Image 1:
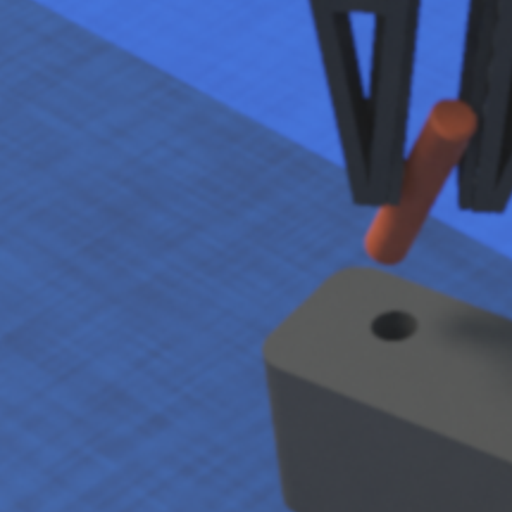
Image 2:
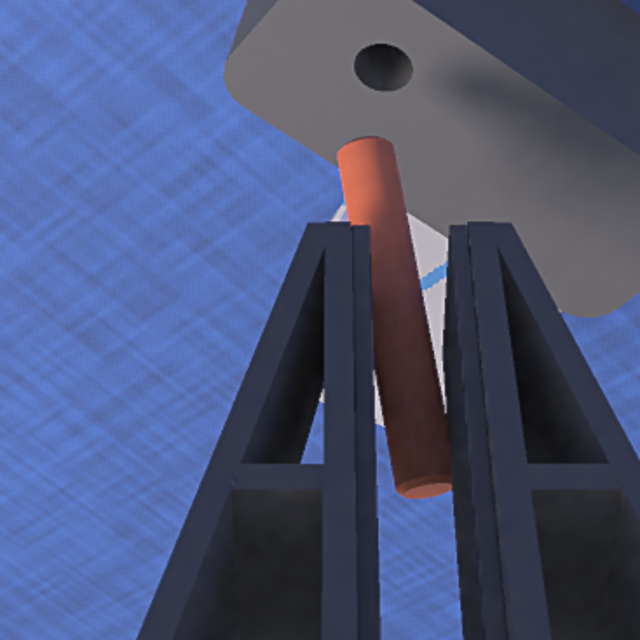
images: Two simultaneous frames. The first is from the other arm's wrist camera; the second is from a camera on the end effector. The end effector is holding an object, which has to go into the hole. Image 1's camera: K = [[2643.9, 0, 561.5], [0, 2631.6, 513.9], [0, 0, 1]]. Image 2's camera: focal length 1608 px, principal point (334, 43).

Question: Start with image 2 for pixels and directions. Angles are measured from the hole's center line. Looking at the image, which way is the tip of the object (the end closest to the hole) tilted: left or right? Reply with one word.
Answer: left

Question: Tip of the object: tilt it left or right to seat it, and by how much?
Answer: Right by 20°

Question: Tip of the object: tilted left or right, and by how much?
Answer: Left by 20°

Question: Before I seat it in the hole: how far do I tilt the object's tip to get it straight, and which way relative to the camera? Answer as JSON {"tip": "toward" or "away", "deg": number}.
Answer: {"tip": "away", "deg": 22}

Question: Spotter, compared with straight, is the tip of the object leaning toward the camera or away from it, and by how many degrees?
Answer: Toward the camera, 22°

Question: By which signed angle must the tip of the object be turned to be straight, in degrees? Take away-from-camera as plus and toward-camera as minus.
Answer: +22°
